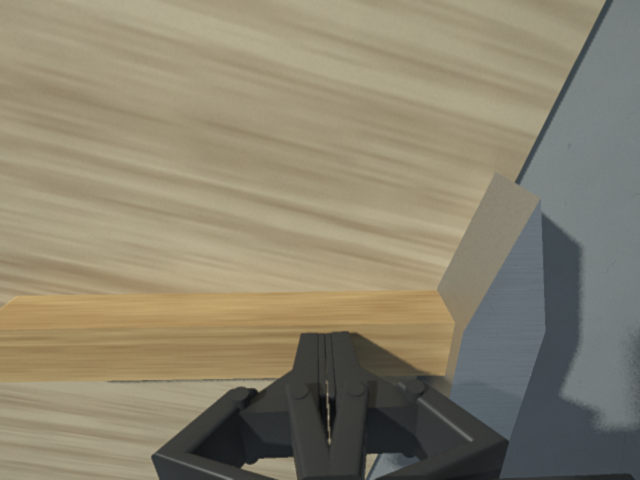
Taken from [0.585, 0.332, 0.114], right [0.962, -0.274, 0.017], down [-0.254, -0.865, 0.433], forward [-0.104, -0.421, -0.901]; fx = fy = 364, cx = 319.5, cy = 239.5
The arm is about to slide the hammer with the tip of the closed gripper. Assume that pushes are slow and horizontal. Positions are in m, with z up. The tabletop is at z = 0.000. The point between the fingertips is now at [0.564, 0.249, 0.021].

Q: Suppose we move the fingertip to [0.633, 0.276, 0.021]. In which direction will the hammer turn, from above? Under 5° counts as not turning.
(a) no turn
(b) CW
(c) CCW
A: b
